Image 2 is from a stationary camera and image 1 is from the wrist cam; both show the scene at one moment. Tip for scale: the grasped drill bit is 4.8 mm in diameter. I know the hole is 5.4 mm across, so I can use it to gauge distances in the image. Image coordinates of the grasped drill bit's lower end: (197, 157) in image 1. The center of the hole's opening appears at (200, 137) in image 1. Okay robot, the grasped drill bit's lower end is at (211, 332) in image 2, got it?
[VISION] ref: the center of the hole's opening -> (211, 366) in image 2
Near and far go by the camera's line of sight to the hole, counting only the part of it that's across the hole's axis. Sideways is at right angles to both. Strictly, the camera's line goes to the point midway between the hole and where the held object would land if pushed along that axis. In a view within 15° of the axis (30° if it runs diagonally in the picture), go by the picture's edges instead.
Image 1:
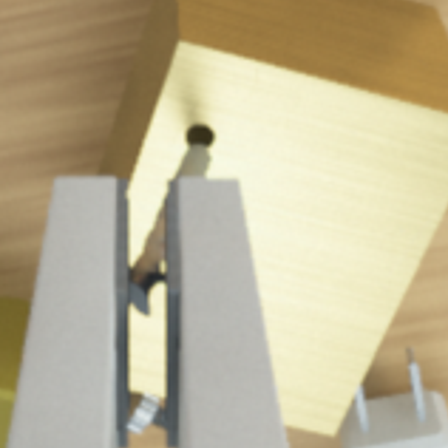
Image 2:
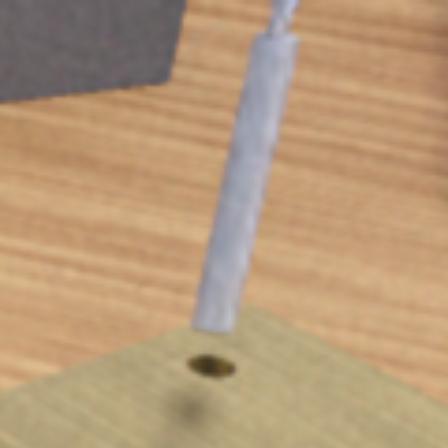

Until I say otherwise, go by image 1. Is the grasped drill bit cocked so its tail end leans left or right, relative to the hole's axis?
Left
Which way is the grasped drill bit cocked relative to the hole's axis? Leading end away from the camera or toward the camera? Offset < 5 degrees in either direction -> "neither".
Away
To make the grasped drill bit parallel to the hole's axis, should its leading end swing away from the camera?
No
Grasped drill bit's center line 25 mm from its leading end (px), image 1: (180, 198)
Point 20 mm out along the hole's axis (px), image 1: (204, 200)
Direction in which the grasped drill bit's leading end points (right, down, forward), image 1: [0.13, -0.31, 0.94]
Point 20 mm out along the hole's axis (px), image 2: (254, 198)
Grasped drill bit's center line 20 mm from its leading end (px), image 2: (252, 145)
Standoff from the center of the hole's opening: 0.0046 m
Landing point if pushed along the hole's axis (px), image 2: (202, 369)
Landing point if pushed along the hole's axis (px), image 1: (196, 144)
